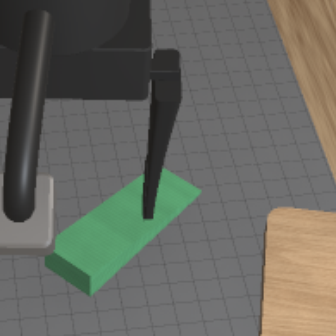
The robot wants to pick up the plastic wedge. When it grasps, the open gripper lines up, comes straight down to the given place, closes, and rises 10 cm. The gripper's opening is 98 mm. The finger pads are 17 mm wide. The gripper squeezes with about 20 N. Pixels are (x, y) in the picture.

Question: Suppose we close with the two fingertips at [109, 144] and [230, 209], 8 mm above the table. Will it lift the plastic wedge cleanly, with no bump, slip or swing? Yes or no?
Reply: No
